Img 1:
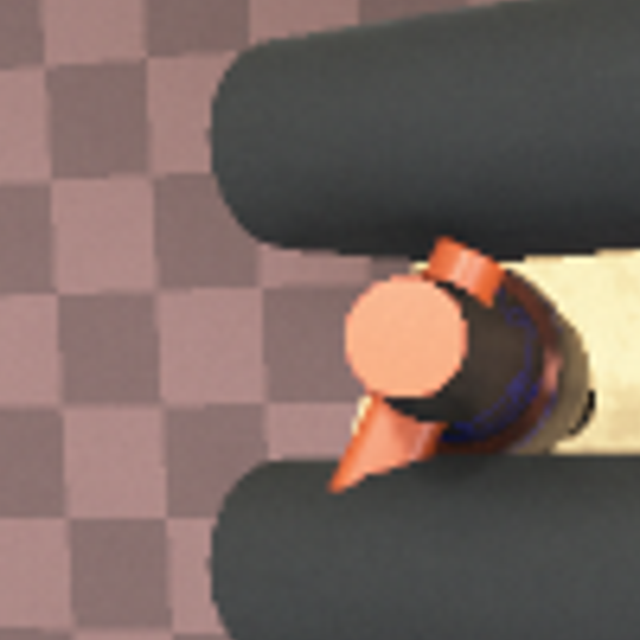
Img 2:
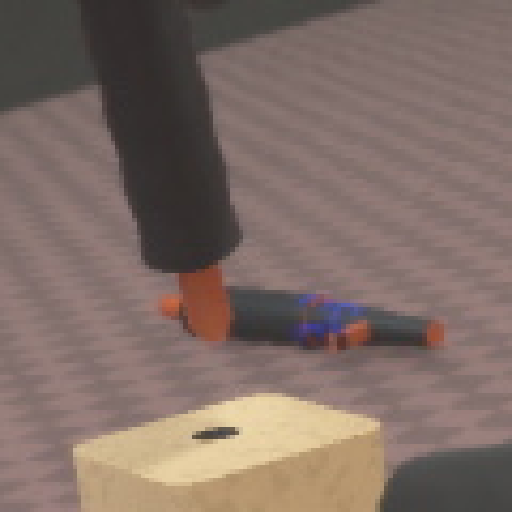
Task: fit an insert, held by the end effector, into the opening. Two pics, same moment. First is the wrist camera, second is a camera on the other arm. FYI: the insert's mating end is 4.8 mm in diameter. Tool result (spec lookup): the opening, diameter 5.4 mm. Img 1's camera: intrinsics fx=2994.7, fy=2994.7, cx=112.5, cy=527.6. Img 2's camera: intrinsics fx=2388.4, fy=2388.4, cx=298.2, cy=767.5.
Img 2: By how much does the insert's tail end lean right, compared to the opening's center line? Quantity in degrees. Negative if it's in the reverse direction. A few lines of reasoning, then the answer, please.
Tip at (214, 337)
30 mm back along its center line: (150, 81)
If it were straight, that would be at (176, 53)
The difference has a component of 29.3 px left
At about 9.79 px/mm, that's 29.3 / 9.79 = 3.0 mm
Its tail end leans asin(3.0 / 30) = 6° that way, so its tip points right
Final answer: -6

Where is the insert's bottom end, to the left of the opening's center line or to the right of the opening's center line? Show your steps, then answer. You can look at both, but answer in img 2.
Tip at (214, 337), opening at (216, 434)
Gap along the axis ≈ 11.1 mm
Pushed straight in, it lands at (228, 437)
Its miss has a component of 11.2 px right
Scale that way ≈ 9.03 px/mm
Offset = 11.2 / 9.03 = 1.2 mm
Final answer: right

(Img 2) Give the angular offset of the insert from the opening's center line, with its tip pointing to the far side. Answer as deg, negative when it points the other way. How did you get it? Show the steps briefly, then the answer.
If it were straight, the insert would be seen about 77° from end-on
It's seen about 61° from end-on
Its tail end leans 77 - 61 = 16° to the near side, so its tip points to the far side
Final answer: 16

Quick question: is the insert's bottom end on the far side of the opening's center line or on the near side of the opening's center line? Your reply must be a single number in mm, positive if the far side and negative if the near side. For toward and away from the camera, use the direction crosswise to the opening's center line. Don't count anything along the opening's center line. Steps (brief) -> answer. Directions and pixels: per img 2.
Img 2: tip at (214, 337), opening at (216, 434)
Img 1: tip at (513, 383), opening at (558, 402)
Let g be the gap along the axis, d the offset away from img 2's camera, and s the offset to the right in img 2
s ≈ 1.2 mm
In img 2 it looks 10.3 mm out along the axis: 0.97 g + 0.26 d = 10.3
In img 1 it looks 2.6 mm out along the axis: 0.34 g + 0.86 d + 0.39 s = 2.6
Solving: g = 11.1 mm, d = -1.9 mm
Final answer: -1.9
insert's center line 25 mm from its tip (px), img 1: (488, 372)
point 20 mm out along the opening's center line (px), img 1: (454, 425)
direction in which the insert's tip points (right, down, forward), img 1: [0.19, -0.02, 0.98]
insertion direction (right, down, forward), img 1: [0.47, -0.11, 0.88]
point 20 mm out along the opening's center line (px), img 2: (192, 254)
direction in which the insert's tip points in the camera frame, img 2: [0.19, 0.74, 0.64]
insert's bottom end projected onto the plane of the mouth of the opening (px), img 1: (568, 372)
